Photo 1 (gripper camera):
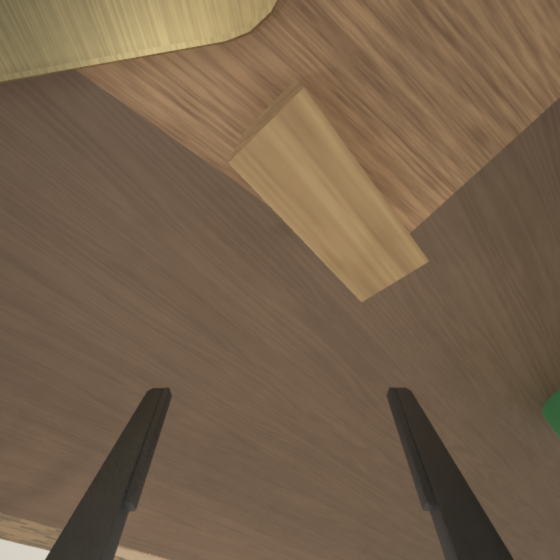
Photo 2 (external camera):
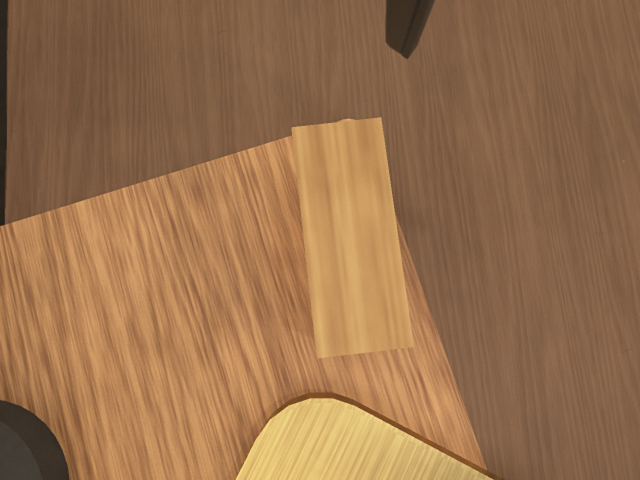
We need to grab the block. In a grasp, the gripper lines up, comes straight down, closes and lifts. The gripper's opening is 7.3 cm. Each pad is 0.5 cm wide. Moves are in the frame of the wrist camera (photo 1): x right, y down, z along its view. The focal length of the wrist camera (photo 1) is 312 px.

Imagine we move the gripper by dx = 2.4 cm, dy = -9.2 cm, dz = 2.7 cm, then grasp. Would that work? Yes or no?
No

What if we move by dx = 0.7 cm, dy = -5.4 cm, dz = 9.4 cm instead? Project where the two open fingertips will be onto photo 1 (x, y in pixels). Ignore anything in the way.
[233, 254] and [347, 254]

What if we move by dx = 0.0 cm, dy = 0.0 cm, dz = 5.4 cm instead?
[208, 353] and [350, 353]
